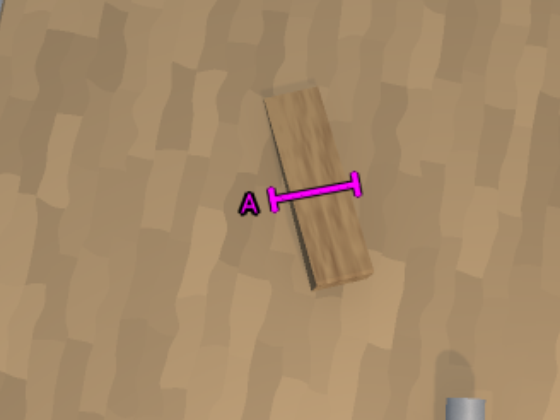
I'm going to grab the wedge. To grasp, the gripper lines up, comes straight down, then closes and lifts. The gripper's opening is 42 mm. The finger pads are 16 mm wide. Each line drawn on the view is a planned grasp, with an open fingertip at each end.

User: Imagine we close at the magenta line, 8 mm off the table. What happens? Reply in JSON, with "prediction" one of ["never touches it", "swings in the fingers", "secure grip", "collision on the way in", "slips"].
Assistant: {"prediction": "secure grip"}
